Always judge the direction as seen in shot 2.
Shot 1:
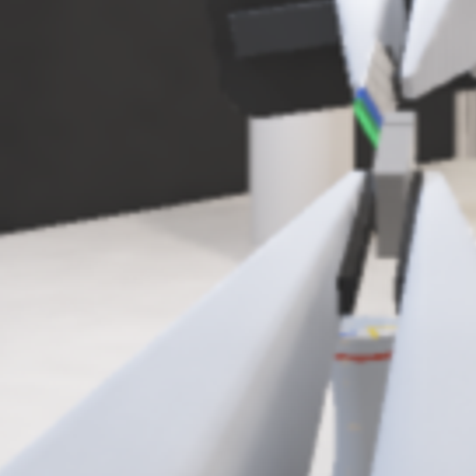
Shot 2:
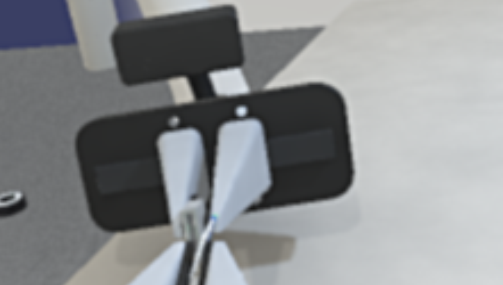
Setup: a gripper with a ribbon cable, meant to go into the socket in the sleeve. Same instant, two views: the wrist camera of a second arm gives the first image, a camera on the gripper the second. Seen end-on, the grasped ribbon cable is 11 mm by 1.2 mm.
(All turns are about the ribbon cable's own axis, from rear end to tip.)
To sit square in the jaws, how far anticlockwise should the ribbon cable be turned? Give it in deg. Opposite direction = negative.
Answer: 19.1
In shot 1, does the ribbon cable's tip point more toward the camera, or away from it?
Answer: Toward
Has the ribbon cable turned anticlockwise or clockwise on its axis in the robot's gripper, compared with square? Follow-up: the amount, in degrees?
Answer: Clockwise, 19.1°
